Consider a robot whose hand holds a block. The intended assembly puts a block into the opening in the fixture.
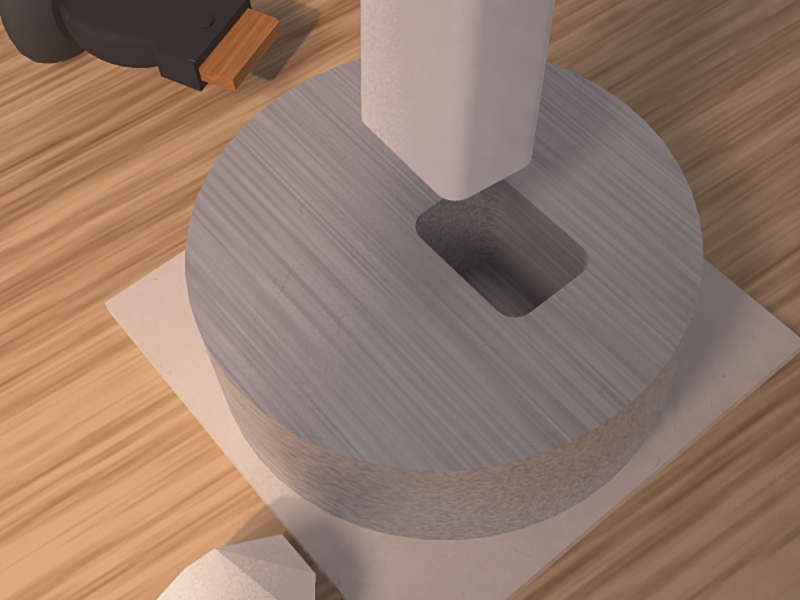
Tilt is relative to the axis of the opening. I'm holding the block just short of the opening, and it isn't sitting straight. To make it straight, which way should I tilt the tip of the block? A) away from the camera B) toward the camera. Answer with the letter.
A
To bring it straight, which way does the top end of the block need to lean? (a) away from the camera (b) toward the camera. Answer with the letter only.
b
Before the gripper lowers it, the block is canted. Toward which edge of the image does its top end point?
Right
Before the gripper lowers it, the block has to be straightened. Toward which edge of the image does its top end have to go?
Left
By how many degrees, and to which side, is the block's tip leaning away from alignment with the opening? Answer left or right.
4 degrees, left
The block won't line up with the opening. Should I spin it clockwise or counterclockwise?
Spin it 3° counterclockwise.
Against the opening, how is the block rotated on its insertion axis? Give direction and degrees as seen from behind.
Clockwise 3°
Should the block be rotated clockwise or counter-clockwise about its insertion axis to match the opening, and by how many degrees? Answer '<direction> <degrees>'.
counter-clockwise 3
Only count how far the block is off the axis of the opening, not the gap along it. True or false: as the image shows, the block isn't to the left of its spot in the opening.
False
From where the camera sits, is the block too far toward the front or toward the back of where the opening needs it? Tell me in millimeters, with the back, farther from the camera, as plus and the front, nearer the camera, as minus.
+12.3 mm
